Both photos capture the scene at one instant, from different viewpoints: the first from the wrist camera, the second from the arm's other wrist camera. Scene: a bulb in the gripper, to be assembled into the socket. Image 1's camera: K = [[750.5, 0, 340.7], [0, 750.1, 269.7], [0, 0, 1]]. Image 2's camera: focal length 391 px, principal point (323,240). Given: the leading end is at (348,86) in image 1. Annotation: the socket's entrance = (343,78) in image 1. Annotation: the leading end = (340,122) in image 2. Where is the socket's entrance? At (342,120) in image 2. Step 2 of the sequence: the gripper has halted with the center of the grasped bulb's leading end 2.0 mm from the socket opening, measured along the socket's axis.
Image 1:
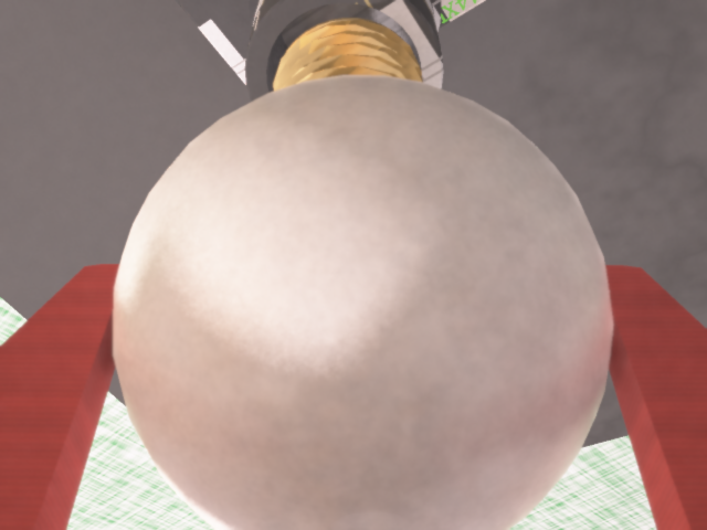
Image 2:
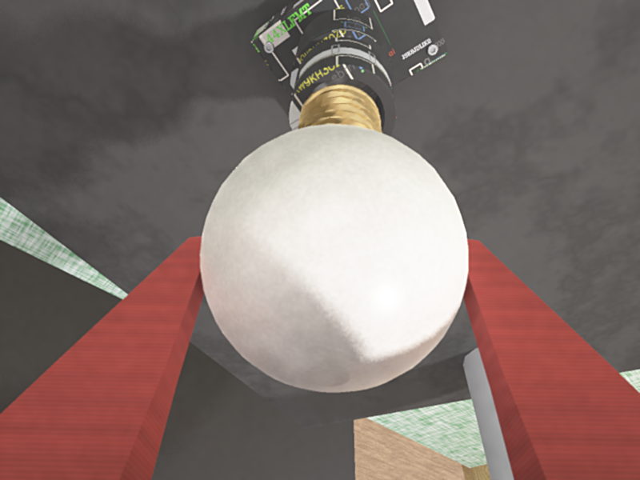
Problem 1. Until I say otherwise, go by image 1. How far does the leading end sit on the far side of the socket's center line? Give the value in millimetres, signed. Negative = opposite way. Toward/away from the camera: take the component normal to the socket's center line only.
0
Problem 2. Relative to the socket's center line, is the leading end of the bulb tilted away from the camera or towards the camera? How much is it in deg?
2° away
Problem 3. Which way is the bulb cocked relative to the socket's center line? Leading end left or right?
Left
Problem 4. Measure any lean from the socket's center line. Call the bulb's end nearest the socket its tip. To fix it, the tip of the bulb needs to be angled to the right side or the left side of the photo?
It needs to be angled to the right side.
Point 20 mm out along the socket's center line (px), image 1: (342,140)
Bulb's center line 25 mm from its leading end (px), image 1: (352,164)
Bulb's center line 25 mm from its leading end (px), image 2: (337,167)
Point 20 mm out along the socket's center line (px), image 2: (343,152)
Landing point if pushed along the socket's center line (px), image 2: (340,119)
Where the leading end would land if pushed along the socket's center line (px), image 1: (348,81)
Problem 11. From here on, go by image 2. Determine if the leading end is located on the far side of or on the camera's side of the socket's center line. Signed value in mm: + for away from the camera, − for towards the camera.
0
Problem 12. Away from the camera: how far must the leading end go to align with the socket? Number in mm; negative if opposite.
0
